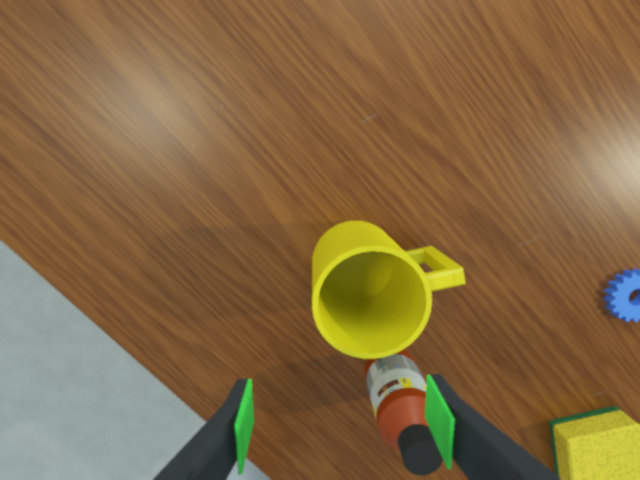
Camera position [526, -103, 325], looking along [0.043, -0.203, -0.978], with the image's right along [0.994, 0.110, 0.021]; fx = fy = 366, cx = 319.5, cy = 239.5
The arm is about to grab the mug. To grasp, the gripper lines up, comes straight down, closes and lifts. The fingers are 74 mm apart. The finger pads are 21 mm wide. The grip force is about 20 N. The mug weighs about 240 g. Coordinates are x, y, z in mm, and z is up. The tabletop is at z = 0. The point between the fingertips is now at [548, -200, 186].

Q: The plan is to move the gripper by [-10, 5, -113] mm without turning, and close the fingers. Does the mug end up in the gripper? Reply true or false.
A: true
